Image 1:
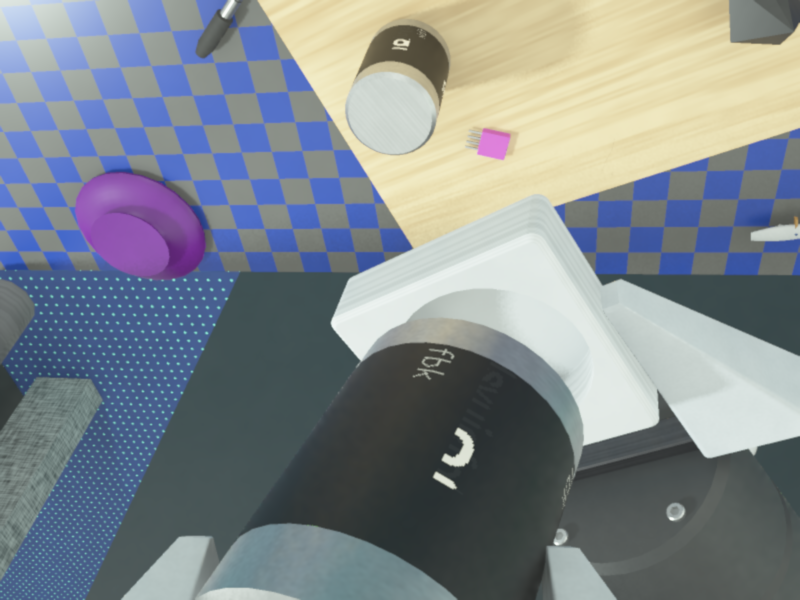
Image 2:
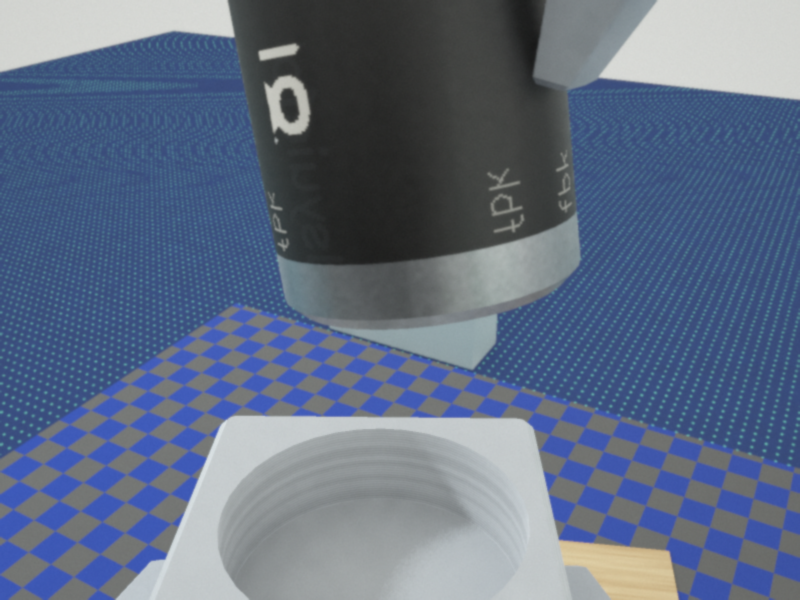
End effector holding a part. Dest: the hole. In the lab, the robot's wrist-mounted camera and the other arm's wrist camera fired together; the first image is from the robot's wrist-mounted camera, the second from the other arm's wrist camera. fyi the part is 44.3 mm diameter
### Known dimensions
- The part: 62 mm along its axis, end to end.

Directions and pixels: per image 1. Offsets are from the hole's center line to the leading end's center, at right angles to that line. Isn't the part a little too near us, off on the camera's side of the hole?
Yes
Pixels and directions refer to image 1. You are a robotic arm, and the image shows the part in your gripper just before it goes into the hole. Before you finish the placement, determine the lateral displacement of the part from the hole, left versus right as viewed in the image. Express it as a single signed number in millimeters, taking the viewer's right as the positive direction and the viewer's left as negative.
-3.1 mm
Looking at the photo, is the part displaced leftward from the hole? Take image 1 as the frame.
Yes
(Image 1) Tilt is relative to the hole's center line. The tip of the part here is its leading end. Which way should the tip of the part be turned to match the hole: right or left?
Left
